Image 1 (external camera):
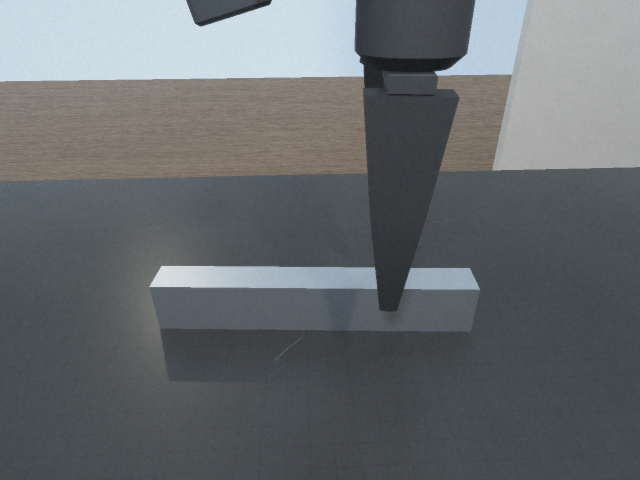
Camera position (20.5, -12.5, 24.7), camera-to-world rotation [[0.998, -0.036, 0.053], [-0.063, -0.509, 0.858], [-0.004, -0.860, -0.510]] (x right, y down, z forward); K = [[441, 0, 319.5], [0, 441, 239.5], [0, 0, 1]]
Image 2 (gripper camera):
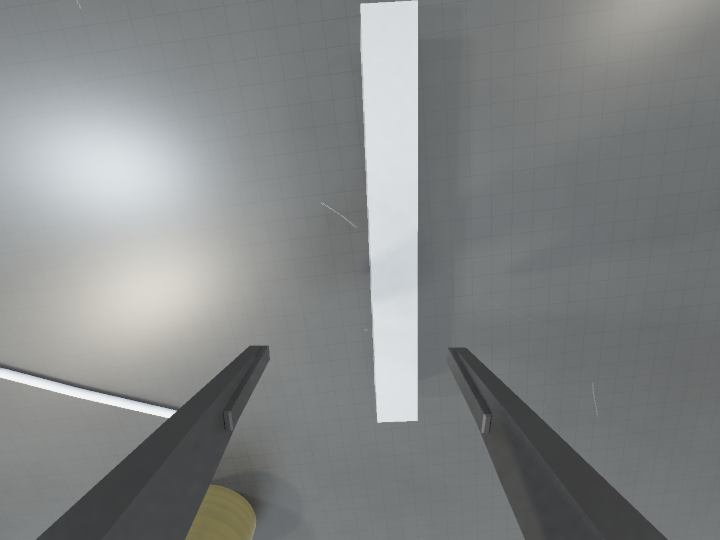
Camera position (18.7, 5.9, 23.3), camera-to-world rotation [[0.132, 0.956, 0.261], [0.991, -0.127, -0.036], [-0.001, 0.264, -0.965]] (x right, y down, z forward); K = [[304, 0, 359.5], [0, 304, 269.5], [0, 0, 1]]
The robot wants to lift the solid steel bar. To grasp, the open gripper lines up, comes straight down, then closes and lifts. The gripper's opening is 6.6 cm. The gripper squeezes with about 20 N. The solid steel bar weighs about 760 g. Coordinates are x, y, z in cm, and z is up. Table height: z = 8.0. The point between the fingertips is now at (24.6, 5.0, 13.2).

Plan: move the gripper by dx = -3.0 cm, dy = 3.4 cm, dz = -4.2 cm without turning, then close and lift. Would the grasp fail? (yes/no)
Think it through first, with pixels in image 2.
Open fingertips: (352, 241) and (490, 243)
Their height above the table: 0.9 cm
Way in: clear.
The fingers overlap it by 1.9 cm from their tips.
Width at the pads: 1.9 cm
Once gripped, the pads press on it head-on.
Weight: about 760 g
Center of mass: (390, 243), 0.1 cm horizontally from the middle of where it's gripped
The pads can hold that.
Answer: no

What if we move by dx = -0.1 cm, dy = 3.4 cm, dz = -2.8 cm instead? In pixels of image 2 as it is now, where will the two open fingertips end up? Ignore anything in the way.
(360, 308) and (504, 309)

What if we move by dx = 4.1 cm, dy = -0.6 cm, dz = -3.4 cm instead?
(294, 389) and (421, 390)
